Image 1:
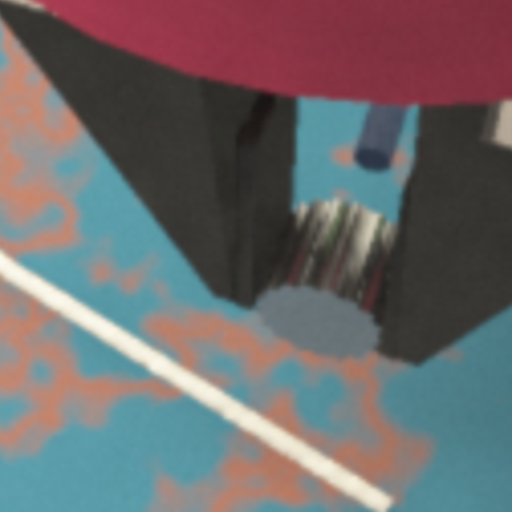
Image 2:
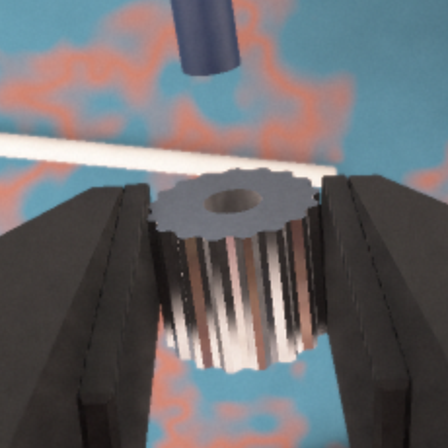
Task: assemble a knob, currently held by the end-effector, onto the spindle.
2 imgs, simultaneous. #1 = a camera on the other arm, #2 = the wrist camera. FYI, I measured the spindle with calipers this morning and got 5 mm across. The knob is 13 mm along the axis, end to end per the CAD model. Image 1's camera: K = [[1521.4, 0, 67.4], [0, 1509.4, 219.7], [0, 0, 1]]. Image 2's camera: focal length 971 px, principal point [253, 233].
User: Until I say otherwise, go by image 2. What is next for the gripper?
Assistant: It's lined up and straight, so push it straight on.

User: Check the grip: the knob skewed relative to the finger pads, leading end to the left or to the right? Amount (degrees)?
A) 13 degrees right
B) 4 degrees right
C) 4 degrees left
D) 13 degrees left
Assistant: C
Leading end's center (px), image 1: [348, 238]
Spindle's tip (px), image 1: [372, 160]
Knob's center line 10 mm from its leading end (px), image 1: [325, 302]
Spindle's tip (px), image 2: [211, 66]
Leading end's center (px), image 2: [232, 201]
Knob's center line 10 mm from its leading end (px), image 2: [244, 297]
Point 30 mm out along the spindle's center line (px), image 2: [257, 362]
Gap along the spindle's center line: 12.6 mm
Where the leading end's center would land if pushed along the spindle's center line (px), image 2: [211, 66]
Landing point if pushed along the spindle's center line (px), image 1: [372, 160]
